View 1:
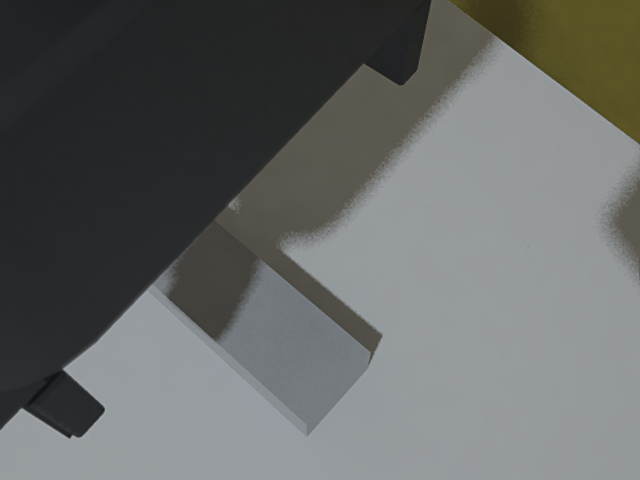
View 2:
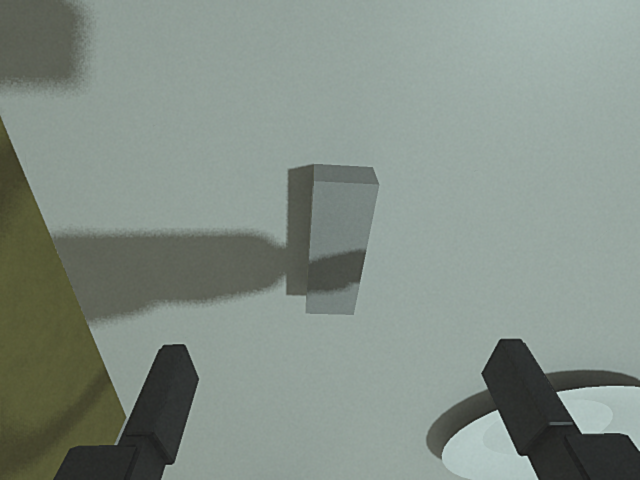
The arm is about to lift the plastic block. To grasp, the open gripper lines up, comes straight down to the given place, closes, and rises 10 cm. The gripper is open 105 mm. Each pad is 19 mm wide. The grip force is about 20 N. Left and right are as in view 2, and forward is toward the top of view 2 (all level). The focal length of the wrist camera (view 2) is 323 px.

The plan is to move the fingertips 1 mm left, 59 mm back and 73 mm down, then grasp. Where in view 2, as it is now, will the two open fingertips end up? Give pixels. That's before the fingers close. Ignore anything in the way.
(246, 313) and (409, 311)

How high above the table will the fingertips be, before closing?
8 mm

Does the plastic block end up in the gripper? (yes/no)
no

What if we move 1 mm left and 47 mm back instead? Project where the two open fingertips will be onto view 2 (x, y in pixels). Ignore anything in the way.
(217, 424) and (454, 419)

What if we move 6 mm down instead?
(198, 346) and (481, 341)
